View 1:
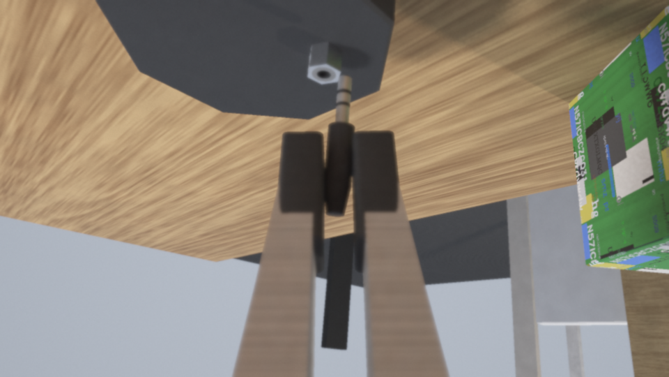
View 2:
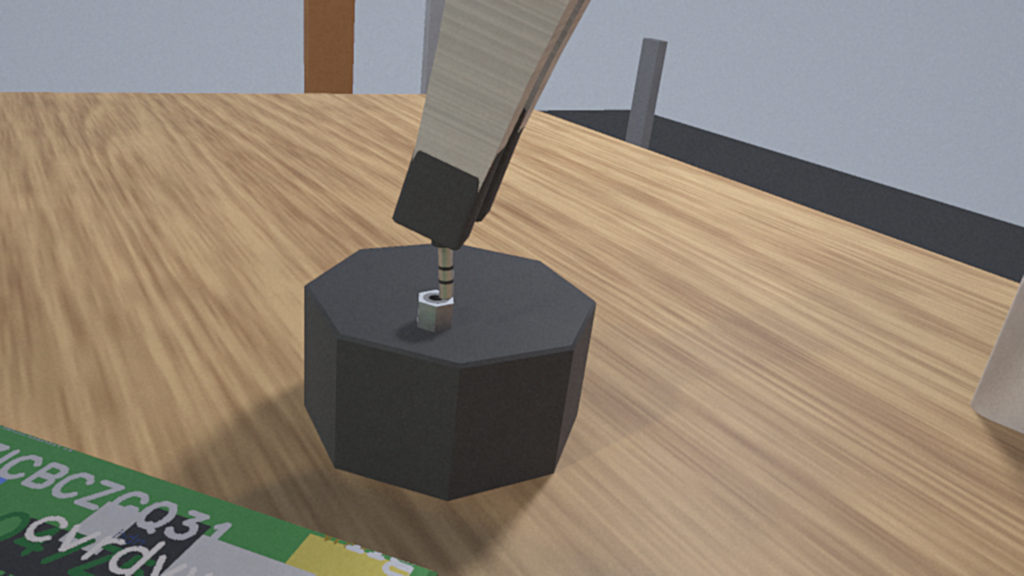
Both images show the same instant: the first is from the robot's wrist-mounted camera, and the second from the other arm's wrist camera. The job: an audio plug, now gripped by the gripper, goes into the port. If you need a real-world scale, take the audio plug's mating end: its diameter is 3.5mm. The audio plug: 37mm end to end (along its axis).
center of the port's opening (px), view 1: x=323, y=74
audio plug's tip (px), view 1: x=345, y=77
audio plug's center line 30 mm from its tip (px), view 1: x=337, y=187
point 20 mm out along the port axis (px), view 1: x=317, y=140
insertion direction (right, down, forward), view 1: [0.08, -0.93, 0.35]
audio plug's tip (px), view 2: x=446, y=298
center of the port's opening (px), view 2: x=436, y=298
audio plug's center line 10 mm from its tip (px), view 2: x=445, y=259
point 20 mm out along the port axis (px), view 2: x=441, y=223
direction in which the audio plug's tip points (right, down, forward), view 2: [-0.02, 0.92, 0.38]
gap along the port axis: 3 mm
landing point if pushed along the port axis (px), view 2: x=445, y=311
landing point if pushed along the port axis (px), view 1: x=346, y=66
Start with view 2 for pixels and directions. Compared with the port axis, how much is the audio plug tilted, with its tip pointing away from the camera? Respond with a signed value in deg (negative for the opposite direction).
-1.3
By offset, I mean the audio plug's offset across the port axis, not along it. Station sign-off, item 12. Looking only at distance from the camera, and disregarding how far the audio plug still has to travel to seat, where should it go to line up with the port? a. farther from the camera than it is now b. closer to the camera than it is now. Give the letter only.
a
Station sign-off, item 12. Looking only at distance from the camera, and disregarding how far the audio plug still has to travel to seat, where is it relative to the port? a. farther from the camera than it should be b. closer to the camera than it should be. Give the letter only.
b
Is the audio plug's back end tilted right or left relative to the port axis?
left
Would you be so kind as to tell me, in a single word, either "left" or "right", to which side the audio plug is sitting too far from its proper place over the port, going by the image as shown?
right
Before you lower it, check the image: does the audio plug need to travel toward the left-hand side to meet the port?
Yes
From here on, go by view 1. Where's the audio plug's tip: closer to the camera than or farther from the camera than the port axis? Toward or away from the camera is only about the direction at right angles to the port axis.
closer
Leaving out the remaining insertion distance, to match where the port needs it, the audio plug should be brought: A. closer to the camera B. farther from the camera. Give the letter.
B
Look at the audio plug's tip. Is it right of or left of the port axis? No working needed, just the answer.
right
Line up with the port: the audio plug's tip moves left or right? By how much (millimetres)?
left, 6 mm
